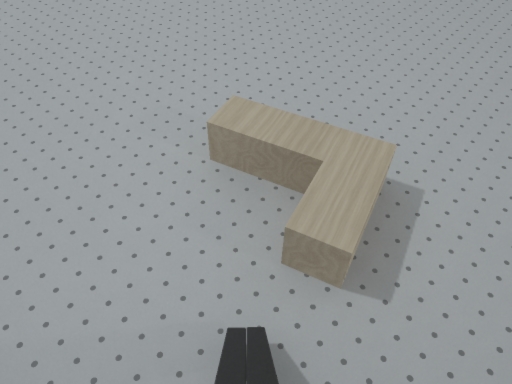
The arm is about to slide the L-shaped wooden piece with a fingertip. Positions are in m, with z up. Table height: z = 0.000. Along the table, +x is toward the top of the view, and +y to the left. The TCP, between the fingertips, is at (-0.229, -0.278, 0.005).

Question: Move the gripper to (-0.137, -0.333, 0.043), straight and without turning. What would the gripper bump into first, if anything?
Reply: The L-shaped wooden piece

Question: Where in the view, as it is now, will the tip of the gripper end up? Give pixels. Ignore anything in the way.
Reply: (371, 108)
